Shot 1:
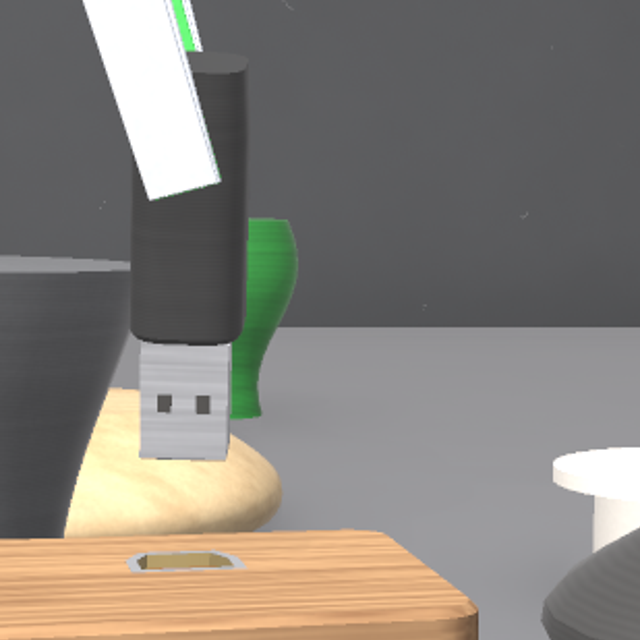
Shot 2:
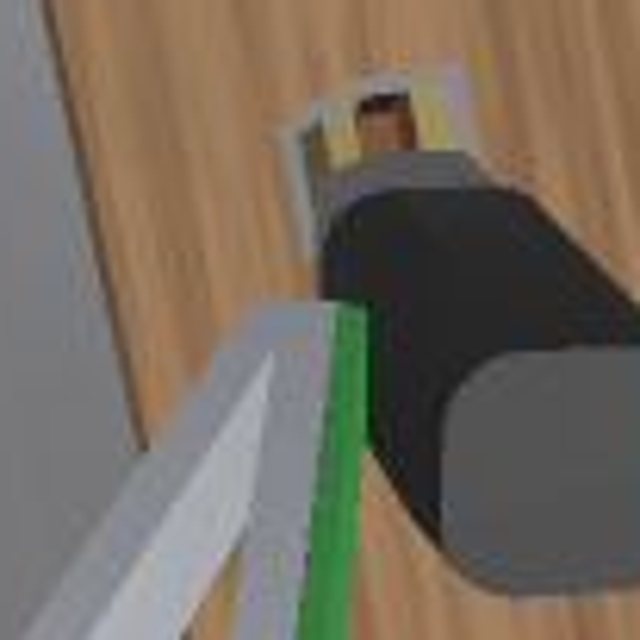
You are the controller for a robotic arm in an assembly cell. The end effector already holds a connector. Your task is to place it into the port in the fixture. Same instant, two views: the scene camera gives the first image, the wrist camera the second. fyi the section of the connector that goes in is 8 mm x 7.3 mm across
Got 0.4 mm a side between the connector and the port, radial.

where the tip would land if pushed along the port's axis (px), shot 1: (184, 562)
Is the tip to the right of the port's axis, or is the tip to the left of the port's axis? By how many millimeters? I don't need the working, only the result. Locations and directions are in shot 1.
right, 0.1 mm
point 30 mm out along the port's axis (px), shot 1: (189, 250)
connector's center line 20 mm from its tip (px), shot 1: (190, 246)
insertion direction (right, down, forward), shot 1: [-0.03, 1.00, 0.04]
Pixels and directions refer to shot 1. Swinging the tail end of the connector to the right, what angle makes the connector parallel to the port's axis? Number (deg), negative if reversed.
0
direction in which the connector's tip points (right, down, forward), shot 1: [-0.08, 0.96, 0.28]
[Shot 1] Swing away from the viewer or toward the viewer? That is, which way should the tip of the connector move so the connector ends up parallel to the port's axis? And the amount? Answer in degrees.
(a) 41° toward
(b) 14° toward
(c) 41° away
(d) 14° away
b
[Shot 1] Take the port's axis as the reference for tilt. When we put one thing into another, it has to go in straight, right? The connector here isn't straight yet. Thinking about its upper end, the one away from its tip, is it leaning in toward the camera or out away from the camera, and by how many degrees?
In toward the camera, 14 degrees.
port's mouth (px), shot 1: (183, 561)
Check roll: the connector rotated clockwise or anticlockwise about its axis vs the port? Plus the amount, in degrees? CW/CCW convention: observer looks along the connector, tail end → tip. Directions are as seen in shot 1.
clockwise, 12°
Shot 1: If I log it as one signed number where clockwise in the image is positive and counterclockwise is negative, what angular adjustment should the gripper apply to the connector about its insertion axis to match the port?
-12°
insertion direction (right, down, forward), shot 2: [0.00, -0.21, 0.98]
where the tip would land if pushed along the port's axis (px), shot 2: (399, 174)
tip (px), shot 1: (186, 447)
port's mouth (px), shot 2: (384, 177)
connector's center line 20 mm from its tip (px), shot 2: (475, 344)
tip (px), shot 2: (387, 231)
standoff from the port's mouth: 11.2 mm
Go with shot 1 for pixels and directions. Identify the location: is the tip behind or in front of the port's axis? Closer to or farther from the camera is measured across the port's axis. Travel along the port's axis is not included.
in front
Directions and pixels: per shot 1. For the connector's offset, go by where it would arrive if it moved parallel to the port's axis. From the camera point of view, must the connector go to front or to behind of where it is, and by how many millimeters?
To behind, 0.8 mm
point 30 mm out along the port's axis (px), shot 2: (346, 349)
